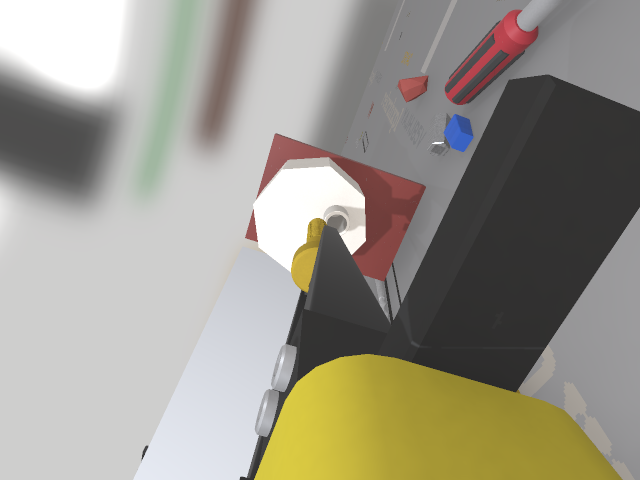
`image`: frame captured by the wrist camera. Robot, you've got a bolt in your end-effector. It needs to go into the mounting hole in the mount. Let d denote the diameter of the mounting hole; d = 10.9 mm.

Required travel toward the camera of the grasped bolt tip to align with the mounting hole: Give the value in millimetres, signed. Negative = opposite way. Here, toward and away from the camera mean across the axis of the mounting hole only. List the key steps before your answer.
Tip at (317, 227), mounting hole at (336, 224)
Gap along the axis ≈ 15.3 mm
Pushed straight in, it lands at (317, 218)
Its miss has a component of 7.1 px toward the camera
Scale that way ≈ 1.76 px/mm
Offset = 7.1 / 1.76 = 4.0 mm
So: -4.0
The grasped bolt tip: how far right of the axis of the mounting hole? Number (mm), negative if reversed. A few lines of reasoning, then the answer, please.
Tip at (317, 227), mounting hole at (336, 224)
Gap along the axis ≈ 15.3 mm
Pushed straight in, it lands at (317, 218)
Its miss has a component of 18.6 px left
Scale that way ≈ 1.85 px/mm
Offset = 18.6 / 1.85 = 10.1 mm
So: -10.1
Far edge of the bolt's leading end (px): (318, 236)
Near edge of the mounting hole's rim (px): (336, 214)
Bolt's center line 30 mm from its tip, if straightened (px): (317, 249)
